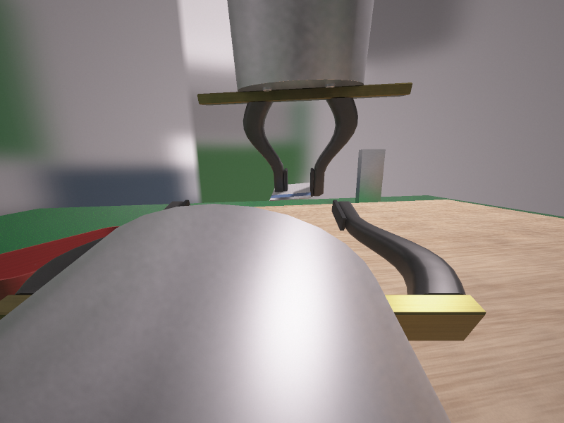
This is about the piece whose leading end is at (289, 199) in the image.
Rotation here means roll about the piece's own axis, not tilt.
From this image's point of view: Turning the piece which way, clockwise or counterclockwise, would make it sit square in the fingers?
Clockwise
